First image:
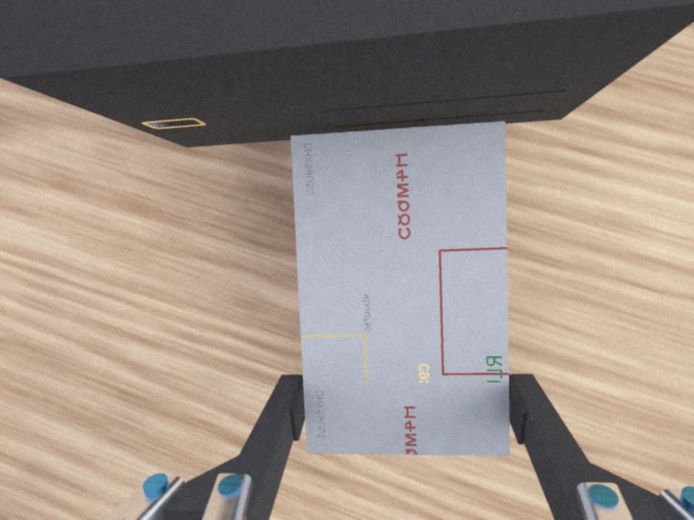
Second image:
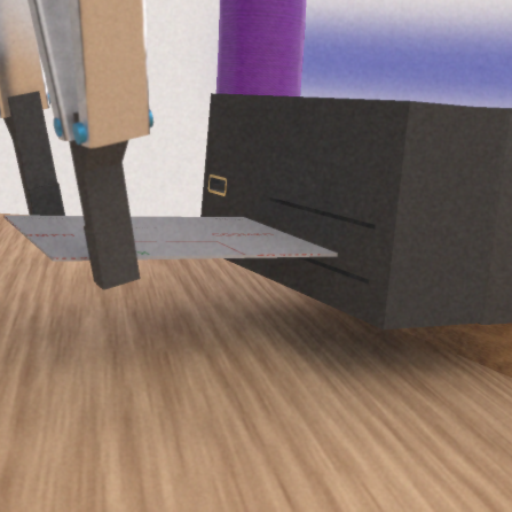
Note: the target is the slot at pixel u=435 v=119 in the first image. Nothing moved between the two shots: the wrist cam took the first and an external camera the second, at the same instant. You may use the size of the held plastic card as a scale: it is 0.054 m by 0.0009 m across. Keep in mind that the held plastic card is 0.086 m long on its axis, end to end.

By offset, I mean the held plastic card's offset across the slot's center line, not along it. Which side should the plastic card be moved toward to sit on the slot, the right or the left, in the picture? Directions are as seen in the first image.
right
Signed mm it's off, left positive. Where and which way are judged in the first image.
10.4 mm
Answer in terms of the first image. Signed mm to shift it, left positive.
-10.4 mm
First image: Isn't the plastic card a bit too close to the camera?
Yes
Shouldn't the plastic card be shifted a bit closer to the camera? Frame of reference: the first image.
No
